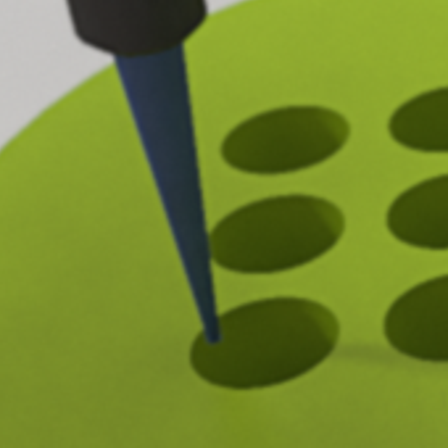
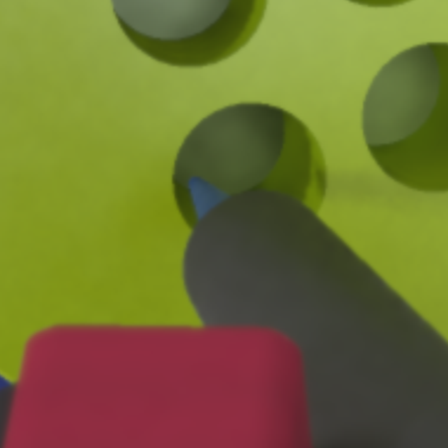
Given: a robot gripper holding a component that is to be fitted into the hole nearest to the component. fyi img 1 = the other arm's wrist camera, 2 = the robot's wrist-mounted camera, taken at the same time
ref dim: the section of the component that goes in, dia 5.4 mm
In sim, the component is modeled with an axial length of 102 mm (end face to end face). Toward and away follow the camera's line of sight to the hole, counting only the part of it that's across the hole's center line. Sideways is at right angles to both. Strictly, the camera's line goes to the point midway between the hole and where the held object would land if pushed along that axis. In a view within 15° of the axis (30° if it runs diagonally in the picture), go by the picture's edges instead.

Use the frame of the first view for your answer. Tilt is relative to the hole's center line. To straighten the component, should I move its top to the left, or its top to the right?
Top to the left

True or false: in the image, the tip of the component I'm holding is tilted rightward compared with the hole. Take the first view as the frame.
False

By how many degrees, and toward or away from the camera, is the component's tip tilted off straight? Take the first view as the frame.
2.7 degrees, away from the camera.

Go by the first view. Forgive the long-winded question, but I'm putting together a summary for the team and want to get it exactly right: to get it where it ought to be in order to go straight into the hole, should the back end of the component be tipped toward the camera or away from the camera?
Away

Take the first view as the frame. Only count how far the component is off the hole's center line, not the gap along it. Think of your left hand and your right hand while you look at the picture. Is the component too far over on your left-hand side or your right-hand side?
It's too far over on the left-hand side.

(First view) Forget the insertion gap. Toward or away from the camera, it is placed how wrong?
Too far away from the camera

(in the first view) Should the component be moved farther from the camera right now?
No

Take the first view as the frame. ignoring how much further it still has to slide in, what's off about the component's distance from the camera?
it's too far
